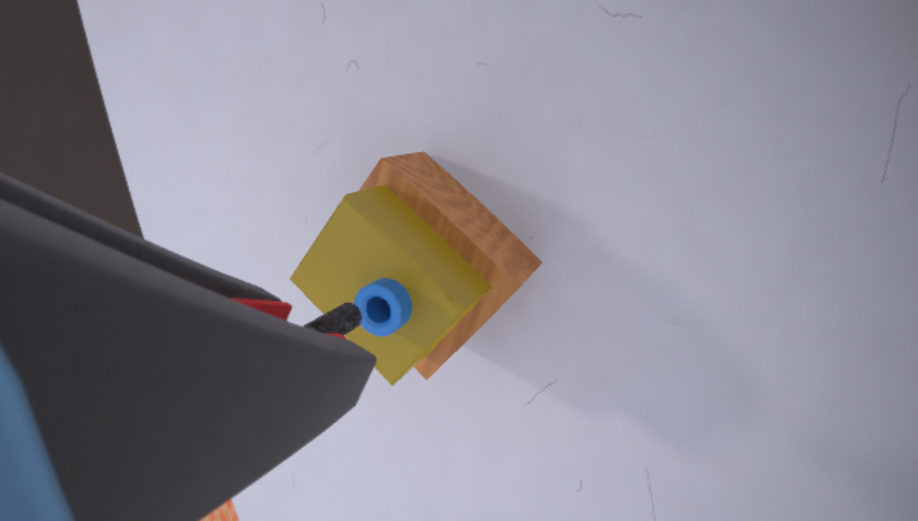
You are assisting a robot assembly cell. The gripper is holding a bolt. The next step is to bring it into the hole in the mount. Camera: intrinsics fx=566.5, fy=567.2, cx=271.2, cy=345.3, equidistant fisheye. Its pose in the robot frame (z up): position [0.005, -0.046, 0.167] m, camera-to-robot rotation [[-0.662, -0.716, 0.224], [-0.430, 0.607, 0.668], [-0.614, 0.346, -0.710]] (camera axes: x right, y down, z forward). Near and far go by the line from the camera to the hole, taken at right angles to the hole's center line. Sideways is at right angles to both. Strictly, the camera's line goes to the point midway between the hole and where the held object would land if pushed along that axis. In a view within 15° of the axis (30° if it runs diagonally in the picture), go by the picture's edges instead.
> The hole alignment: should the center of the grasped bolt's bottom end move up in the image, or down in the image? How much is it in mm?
2.3 mm down
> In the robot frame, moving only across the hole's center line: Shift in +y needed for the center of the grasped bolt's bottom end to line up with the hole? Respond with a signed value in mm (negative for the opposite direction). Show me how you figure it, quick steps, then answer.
Move down in the image ≈ 2.3 mm, along [-0.96, 0.27, 0.00]
Move away from the camera ≈ 2.1 mm, along [0.27, 0.96, 0.00]
y: 2.3 × 0.27 + 2.1 × 0.96 = 2.6 mm
Final answer: 2.6
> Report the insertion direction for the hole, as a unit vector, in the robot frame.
[0.00, 0.00, -1.00]
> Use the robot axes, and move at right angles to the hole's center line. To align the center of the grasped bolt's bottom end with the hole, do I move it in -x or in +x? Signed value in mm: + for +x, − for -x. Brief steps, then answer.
Move down in the image ≈ 2.3 mm, along [-0.96, 0.27, 0.00]
Move away from the camera ≈ 2.1 mm, along [0.27, 0.96, 0.00]
x: 2.3 × -0.96 + 2.1 × 0.27 = -1.6 mm
Final answer: -1.6
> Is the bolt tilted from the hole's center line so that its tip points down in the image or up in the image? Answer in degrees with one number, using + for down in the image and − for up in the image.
0
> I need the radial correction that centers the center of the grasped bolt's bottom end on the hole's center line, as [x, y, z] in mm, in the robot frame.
[-1.6, 2.7, 0.0]
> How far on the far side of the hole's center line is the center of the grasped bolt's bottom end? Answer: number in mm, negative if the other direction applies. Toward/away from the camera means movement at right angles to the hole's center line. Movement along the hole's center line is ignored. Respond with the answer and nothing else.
-2.1
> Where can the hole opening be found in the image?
[376, 311]
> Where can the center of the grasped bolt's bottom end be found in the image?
[350, 315]
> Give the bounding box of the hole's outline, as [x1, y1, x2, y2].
[364, 297, 389, 324]
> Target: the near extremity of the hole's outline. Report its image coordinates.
[386, 305]
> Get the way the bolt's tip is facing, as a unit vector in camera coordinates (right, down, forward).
[0.61, -0.35, 0.71]
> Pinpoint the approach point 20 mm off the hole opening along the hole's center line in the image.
[330, 340]
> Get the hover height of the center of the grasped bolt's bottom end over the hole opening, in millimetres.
12.4
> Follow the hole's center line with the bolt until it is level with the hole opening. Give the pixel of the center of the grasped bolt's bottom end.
[377, 298]
